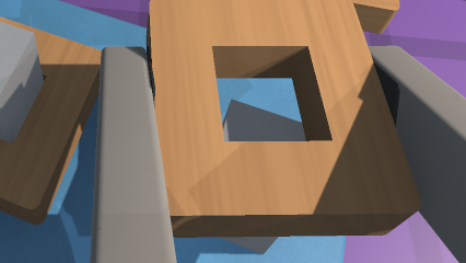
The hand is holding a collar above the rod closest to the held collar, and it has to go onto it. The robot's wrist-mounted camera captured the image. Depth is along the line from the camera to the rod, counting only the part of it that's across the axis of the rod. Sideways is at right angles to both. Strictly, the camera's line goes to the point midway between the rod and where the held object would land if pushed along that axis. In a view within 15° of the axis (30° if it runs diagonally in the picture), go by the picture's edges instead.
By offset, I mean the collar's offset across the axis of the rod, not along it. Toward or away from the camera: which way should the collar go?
Toward the camera
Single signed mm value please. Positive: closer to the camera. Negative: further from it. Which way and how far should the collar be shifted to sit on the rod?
4.3
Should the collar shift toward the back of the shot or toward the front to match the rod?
Toward the front
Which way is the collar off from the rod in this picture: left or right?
left
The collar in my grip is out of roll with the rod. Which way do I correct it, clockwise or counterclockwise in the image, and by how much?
Clockwise, by 21°.
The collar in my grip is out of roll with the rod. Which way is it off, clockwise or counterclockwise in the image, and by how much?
Counterclockwise, by 21°.
